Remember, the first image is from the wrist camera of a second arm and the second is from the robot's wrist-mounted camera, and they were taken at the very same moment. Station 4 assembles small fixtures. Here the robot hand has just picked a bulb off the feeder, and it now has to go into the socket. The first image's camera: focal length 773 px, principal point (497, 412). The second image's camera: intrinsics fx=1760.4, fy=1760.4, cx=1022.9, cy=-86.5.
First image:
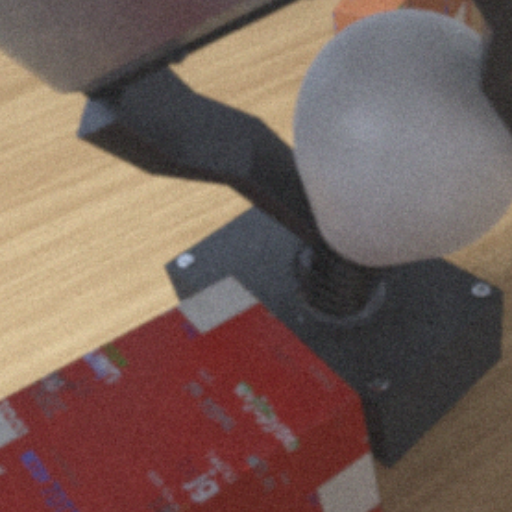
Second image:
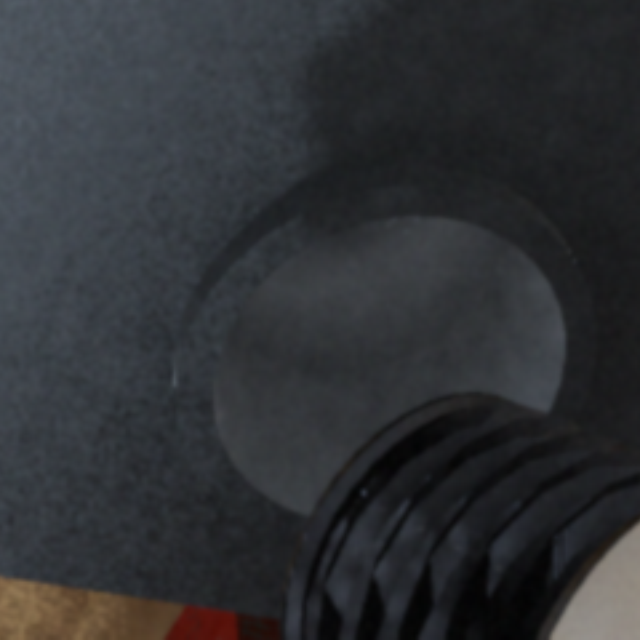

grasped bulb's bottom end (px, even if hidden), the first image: (329, 285)
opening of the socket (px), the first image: (344, 293)
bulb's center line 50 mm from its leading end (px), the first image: (396, 168)
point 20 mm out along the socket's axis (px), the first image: (335, 245)
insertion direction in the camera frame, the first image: [-0.02, 0.60, 0.80]
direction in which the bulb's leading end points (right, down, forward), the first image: [-0.50, 0.49, 0.72]
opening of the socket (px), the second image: (396, 372)
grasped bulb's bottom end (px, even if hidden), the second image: (423, 552)
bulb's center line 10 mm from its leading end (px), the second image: (510, 598)
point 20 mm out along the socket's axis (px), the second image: (435, 506)
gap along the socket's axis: 12 mm
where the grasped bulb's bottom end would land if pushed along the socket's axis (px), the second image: (401, 470)
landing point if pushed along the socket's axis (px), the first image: (335, 312)
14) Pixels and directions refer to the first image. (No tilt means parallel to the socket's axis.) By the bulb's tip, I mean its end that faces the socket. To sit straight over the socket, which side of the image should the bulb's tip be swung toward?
Right
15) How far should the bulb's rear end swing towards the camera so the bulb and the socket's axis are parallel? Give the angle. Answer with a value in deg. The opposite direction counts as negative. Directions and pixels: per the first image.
-11
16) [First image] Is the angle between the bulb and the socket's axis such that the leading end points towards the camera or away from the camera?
away
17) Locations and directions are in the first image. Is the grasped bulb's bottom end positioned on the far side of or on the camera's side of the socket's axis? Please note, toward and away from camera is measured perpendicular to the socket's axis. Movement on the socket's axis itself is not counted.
camera's side
